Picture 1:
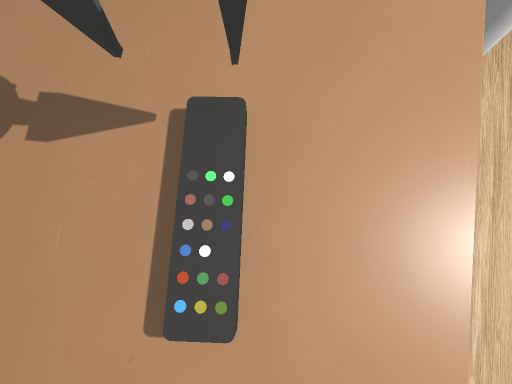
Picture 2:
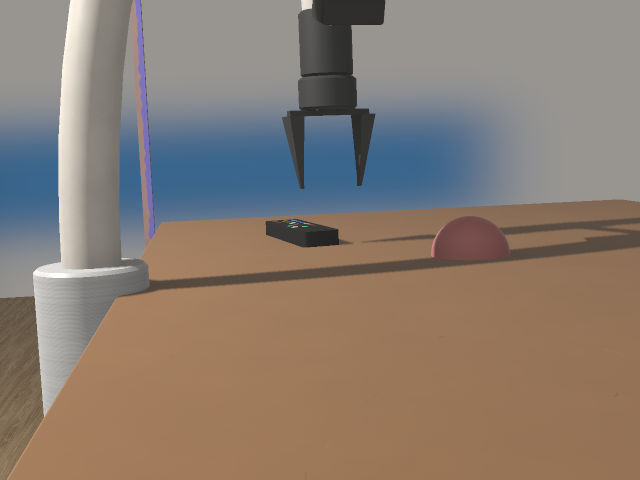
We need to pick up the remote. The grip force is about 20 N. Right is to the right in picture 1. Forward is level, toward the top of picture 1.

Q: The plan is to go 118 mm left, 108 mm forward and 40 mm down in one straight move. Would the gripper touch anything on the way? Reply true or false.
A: false
